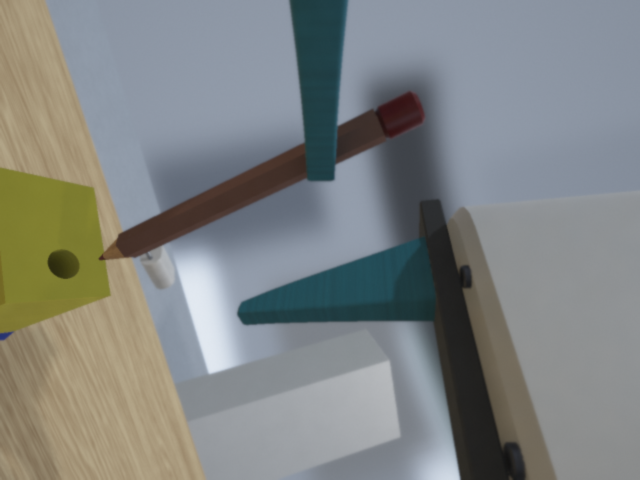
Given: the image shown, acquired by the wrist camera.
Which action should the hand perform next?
Tilt the held pencil's back end 6.7° toward the viewer, pivoting on its leading end. Move the held pencil 0.29 cm toward the top of the picture and 0.11 cm toward the viewer. Then push it straight in.
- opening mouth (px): x=64, y=263
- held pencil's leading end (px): x=99, y=259
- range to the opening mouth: 13.9 cm
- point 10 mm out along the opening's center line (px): x=85, y=254
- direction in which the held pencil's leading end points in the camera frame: [-0.90, 0.37, 0.24]
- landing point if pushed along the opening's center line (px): x=72, y=270
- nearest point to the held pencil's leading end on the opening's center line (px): x=92, y=251
